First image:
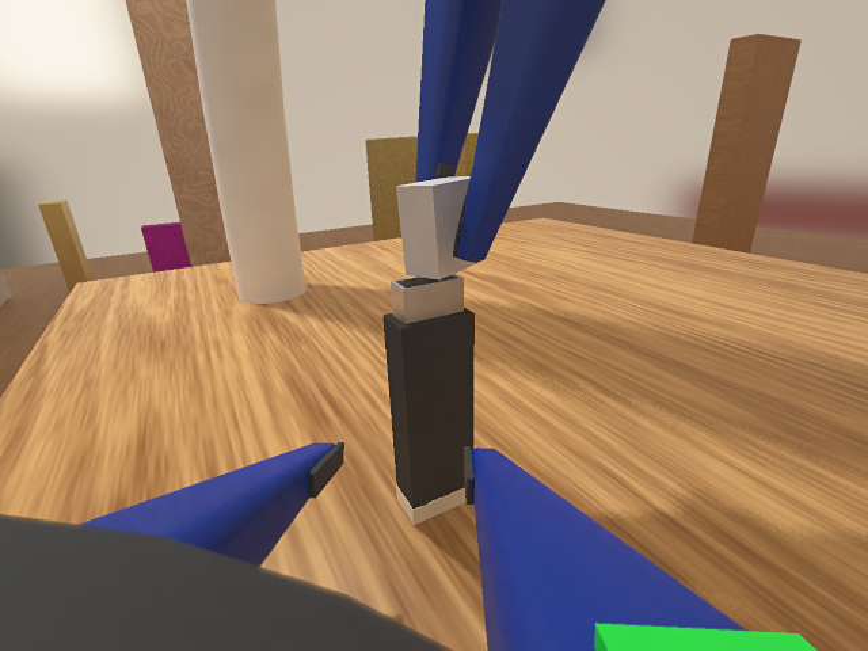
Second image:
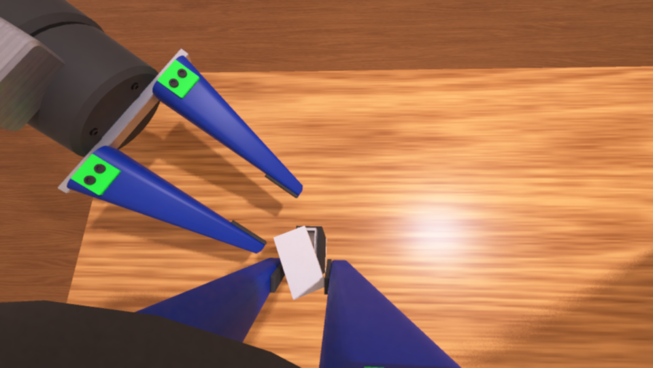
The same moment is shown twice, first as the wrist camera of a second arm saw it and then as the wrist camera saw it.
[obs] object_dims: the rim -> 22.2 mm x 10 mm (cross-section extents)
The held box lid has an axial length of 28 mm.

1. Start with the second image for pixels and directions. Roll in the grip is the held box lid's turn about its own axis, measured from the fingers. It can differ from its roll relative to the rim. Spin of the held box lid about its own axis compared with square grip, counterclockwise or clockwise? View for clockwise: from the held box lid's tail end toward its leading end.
counterclockwise
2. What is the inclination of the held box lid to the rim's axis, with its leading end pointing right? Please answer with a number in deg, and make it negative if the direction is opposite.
-2
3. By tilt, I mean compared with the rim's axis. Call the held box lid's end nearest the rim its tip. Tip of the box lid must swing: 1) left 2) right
2
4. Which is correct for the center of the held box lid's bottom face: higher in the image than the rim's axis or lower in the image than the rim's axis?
lower
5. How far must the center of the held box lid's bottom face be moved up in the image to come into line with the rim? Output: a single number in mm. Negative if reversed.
8
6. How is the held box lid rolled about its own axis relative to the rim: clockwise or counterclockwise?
counterclockwise
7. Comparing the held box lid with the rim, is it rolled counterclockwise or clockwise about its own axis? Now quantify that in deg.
counterclockwise, 23°
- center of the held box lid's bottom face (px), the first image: (447, 267)
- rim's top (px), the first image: (427, 279)
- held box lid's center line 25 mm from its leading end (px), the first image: (441, 190)
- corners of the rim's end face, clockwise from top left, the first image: (390, 281), (448, 271), (463, 277), (402, 289)
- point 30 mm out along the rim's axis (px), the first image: (423, 185)
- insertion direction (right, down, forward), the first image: [0.03, 0.92, 0.38]
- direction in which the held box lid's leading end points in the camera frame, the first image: [0.08, 0.92, 0.38]
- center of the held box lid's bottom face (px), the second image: (304, 264)
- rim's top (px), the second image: (305, 248)
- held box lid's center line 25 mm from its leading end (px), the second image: (299, 261)
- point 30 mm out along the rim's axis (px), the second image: (298, 244)
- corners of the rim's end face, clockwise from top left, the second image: (297, 227), (316, 228), (314, 271), (295, 270)
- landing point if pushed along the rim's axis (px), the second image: (305, 264)
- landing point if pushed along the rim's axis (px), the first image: (447, 275)
